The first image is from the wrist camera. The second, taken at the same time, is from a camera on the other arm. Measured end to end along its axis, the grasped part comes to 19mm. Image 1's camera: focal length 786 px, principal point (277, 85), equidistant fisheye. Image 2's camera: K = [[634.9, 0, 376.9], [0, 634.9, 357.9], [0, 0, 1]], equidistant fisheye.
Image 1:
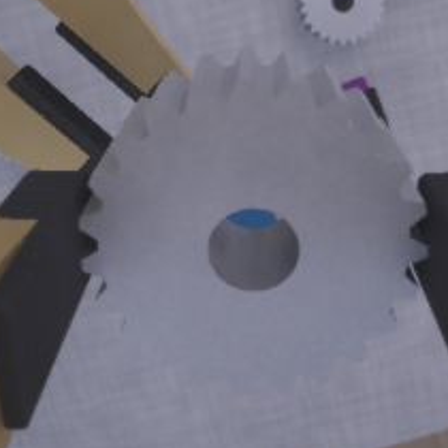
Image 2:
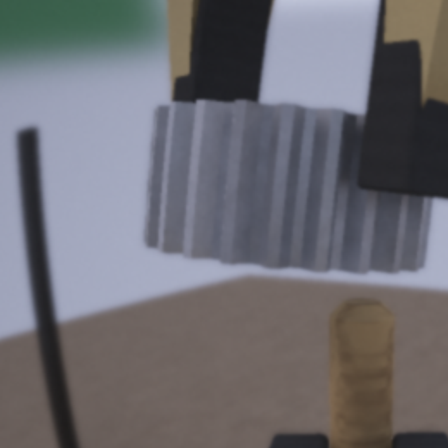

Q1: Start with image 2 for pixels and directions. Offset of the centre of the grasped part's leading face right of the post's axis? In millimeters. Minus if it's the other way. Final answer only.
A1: -11.3
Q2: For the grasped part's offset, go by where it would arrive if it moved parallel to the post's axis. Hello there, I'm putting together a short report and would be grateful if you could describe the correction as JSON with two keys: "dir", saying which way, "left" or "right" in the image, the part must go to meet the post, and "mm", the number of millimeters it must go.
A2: {"dir": "right", "mm": 11.3}
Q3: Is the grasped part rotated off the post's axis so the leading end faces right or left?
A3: Left
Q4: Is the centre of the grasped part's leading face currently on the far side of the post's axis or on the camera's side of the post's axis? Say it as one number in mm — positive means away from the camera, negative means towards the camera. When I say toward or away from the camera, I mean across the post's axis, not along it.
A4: 2.6
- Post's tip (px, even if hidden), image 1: (189, 226)
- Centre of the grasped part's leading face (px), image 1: (253, 193)
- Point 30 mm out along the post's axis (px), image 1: (185, 310)
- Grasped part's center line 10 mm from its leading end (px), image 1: (253, 221)
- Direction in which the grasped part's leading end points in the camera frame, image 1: [-0.03, -0.22, 0.98]
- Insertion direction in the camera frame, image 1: [-0.09, -0.15, 0.98]
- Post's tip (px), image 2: (362, 301)
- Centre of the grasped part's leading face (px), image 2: (284, 250)
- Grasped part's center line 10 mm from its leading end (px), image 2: (291, 182)
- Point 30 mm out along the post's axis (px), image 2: (365, 91)
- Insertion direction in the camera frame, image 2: [-0.02, 0.96, 0.27]
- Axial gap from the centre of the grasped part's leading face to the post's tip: 7.1 mm
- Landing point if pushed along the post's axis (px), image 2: (285, 298)
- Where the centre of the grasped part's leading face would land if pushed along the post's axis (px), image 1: (250, 180)
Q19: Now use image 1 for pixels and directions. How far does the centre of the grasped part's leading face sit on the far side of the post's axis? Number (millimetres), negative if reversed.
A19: -6.4
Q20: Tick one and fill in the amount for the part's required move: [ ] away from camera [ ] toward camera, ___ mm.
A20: Away from camera, 6.4 mm
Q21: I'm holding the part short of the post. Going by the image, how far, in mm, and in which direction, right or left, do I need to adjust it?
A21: 9.6 mm, left
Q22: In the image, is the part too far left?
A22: No
